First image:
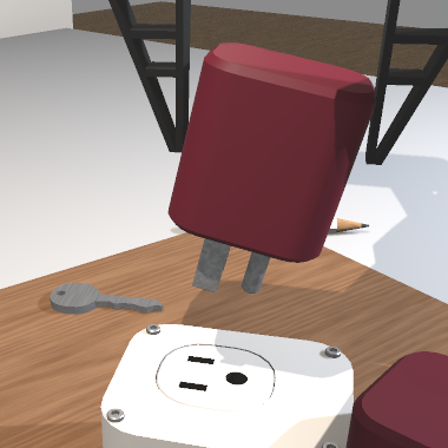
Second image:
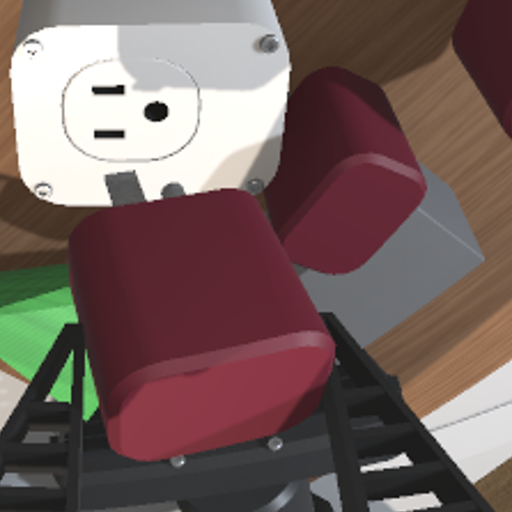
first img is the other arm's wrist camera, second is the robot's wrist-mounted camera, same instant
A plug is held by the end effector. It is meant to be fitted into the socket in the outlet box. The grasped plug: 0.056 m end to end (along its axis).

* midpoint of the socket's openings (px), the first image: (215, 375)
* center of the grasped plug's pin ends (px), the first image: (227, 283)
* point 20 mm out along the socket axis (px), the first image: (218, 313)
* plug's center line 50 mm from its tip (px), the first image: (285, 92)
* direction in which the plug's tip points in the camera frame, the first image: [-0.18, 0.84, 0.51]
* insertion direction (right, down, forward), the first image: [0.03, 0.88, 0.48]
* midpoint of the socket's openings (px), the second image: (131, 112)
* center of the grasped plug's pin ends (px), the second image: (143, 194)
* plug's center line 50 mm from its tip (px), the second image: (215, 380)
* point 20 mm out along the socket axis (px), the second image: (133, 166)
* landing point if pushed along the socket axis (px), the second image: (139, 111)
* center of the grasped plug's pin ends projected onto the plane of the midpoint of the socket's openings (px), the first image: (222, 376)

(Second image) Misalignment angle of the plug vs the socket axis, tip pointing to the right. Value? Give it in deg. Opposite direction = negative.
-12

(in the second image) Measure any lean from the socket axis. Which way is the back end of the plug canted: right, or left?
It's canted right.

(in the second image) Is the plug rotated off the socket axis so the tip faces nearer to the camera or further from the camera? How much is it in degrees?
0°

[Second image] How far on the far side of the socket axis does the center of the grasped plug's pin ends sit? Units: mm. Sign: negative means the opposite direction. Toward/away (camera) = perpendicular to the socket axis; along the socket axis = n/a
-0.1

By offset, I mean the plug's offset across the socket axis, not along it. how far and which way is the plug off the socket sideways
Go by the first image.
2.0 mm right

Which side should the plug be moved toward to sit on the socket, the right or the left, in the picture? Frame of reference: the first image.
left
